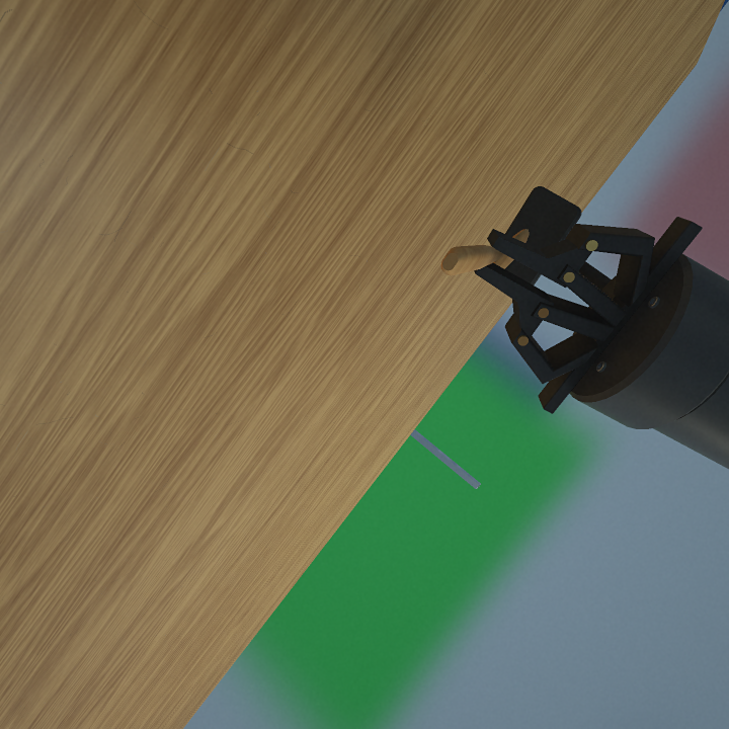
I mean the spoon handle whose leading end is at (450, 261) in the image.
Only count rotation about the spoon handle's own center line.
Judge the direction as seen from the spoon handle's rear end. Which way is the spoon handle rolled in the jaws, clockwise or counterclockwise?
Counterclockwise

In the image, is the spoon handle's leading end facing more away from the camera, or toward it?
Toward
